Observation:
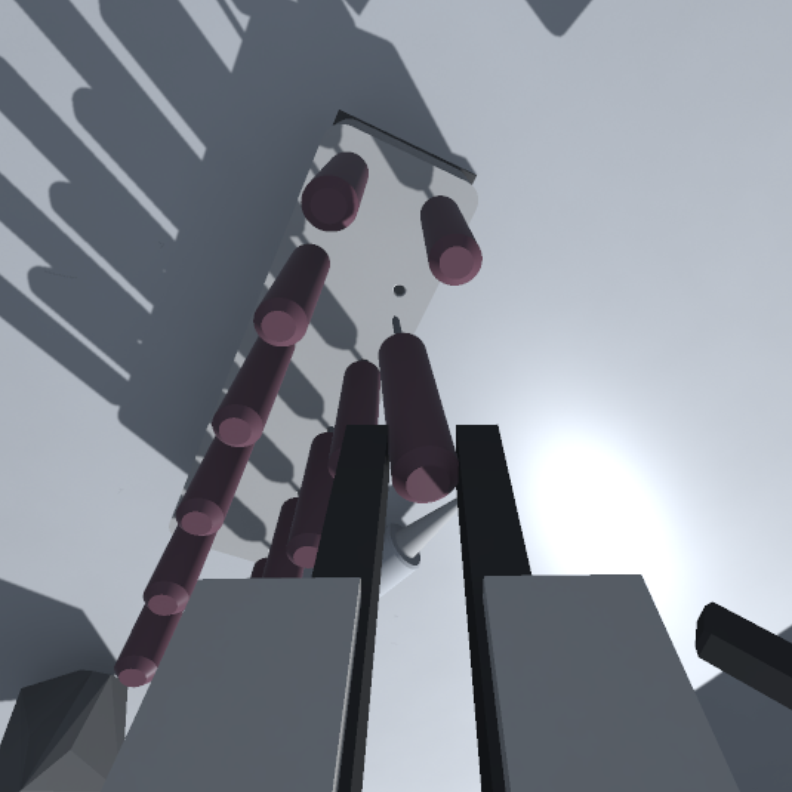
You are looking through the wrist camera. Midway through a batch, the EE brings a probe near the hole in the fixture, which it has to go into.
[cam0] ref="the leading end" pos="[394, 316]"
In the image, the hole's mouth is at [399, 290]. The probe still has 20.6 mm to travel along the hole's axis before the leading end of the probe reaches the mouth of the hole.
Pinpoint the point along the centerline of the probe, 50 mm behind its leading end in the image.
[416, 425]

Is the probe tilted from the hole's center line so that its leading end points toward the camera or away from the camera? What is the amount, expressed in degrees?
Toward, 0.4 deg

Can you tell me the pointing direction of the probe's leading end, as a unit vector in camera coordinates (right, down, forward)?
[-0.15, -0.36, 0.92]

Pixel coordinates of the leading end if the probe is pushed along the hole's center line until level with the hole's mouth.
[395, 289]

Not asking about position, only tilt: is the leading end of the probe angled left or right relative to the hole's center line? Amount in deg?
Left, 4.5 deg

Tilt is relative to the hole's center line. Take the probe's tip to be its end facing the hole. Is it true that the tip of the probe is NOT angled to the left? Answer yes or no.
no

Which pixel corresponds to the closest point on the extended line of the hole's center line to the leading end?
[399, 317]

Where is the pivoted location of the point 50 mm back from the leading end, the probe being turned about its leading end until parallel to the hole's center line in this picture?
[394, 424]

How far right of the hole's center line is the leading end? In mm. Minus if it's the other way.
-1.2

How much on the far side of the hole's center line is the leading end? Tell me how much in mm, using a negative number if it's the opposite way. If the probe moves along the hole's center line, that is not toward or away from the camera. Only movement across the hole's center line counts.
-0.3

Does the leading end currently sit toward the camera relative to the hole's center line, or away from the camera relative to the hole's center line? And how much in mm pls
Toward, 0.3 mm
